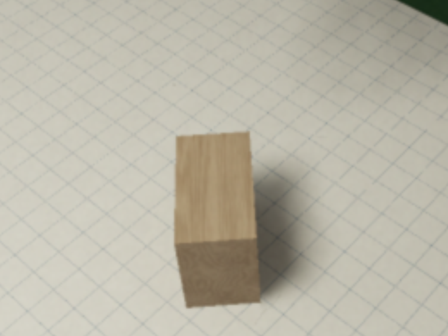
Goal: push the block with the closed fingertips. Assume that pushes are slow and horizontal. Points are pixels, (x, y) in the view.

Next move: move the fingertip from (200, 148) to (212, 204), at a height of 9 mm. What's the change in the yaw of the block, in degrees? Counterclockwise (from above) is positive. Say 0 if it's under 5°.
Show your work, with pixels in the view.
In the view, it goes mostly down.
The center of mass is at (218, 219). Projected to the push's height, it's at (220, 242).
The push's line passes through the center of mass.
Pushing down, through the center of mass, slides it with almost no turn.
Answer: 0
